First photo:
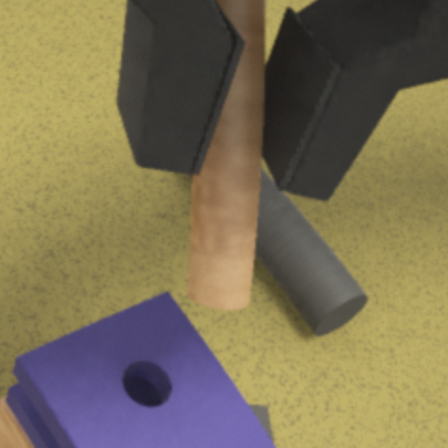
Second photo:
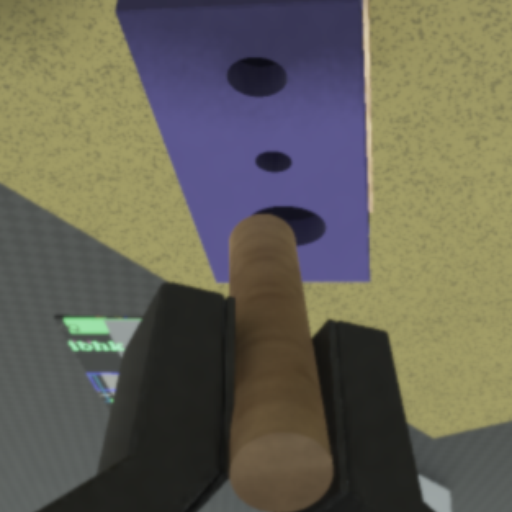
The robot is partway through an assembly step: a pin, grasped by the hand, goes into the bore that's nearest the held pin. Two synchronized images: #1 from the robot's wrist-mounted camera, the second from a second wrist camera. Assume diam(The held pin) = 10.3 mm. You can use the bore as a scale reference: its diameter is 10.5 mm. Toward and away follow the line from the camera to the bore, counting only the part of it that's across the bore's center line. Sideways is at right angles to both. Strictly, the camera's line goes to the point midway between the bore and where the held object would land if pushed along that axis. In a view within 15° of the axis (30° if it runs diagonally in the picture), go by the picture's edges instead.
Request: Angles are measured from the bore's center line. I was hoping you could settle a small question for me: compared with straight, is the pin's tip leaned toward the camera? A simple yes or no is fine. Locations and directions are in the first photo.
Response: Yes
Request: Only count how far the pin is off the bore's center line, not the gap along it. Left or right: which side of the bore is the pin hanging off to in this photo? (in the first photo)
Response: right
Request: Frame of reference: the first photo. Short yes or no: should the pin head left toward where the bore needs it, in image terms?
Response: Yes
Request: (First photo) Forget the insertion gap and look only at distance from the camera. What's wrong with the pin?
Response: Too far from the camera.
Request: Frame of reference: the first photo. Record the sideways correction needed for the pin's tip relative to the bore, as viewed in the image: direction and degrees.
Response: Left, 25.1°
